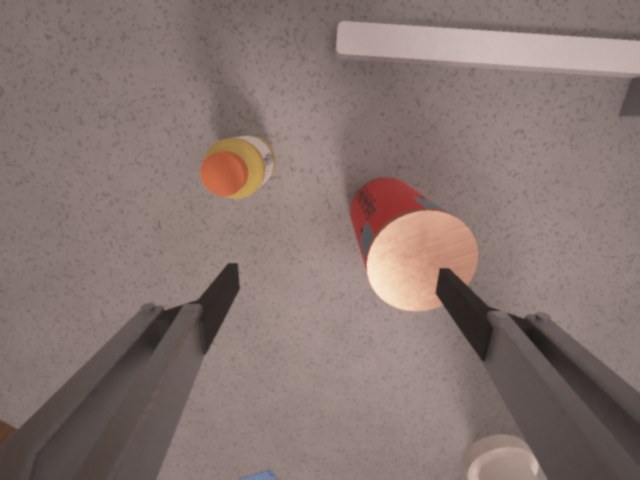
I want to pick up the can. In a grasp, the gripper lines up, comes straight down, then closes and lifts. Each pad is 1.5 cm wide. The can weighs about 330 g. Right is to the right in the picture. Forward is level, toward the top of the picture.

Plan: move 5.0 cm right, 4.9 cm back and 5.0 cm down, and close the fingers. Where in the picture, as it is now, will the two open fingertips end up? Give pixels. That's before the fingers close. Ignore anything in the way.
(333, 306) and (473, 309)

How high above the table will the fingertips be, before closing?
10.2 cm

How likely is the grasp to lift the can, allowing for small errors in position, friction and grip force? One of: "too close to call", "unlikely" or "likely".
unlikely
